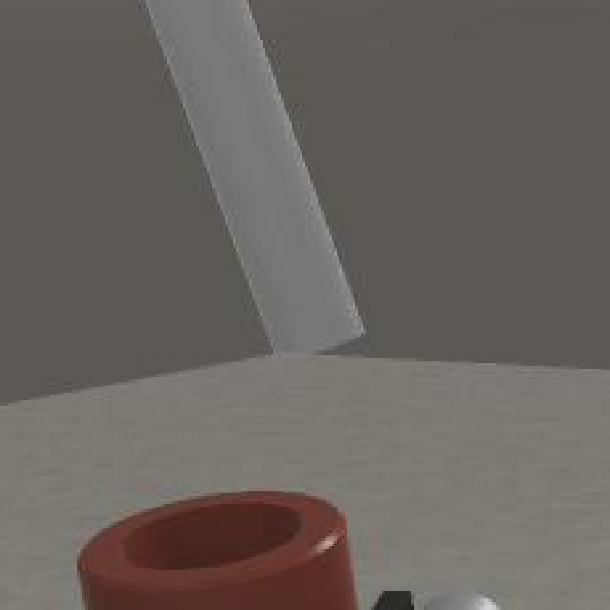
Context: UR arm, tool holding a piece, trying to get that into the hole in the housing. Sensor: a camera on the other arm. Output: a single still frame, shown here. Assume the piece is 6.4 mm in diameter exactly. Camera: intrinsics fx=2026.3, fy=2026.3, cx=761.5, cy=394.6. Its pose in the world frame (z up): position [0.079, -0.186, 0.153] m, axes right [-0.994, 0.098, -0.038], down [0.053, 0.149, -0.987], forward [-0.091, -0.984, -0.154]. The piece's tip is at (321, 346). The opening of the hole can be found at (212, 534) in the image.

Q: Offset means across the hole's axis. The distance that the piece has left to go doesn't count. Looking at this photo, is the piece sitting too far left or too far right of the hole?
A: It's sitting too far right.

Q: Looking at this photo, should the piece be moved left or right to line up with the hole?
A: It should be moved left.

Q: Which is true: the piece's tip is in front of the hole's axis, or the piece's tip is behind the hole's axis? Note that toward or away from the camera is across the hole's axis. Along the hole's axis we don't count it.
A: behind

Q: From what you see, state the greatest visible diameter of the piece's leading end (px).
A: 92 px

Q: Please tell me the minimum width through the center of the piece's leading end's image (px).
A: 9 px

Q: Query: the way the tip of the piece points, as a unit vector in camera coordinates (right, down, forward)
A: [0.30, 0.94, 0.19]

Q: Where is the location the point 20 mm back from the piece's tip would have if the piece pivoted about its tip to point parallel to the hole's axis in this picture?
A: (281, 62)

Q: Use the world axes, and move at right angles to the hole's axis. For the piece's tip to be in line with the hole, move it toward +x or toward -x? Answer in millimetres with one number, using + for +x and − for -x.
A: 8.2

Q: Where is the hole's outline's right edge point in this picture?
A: (303, 520)

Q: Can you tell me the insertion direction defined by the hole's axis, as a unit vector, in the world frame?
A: [-0.05, -0.15, -0.99]

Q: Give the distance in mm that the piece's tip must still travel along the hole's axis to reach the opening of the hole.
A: 10.9 mm

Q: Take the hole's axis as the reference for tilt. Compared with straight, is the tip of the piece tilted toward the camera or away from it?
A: The tip is tilted 10° toward the camera.

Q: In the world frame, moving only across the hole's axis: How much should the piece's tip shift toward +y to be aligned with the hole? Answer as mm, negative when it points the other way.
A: 6.3

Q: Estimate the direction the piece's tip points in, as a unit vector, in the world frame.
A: [-0.27, -0.02, -0.96]

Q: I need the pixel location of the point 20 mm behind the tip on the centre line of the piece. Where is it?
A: (222, 72)

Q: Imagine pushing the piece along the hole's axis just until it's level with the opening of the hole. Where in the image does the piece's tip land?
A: (341, 491)
